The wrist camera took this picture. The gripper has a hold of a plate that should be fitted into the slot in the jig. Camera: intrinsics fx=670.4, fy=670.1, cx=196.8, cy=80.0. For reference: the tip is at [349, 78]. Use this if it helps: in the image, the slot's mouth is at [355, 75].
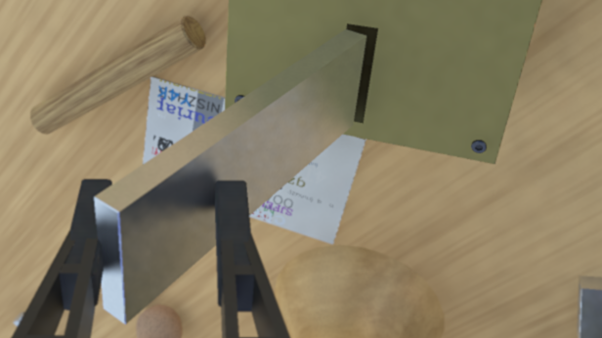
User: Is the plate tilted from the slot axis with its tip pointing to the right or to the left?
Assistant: Right
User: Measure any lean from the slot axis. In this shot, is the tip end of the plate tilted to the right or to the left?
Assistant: It's tilted to the right.
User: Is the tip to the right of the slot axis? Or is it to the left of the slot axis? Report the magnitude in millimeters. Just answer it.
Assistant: 1.3 mm left
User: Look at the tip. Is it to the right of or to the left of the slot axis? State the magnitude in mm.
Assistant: 1.3 mm left
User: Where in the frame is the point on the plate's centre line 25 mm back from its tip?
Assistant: [303, 114]
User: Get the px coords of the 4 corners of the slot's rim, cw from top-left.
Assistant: [346, 23], [378, 28], [363, 123], [334, 117]
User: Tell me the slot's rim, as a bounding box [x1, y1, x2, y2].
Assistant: [334, 23, 378, 123]
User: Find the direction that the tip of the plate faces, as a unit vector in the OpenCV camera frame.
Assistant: [0.64, -0.38, 0.67]
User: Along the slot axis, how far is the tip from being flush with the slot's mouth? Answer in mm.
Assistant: 2.4 mm
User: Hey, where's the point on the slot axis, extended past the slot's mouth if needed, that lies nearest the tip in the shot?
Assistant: [354, 79]
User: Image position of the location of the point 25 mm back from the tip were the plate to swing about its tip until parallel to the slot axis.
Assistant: [335, 123]
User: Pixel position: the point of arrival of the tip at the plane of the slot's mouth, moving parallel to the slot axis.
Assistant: [350, 74]
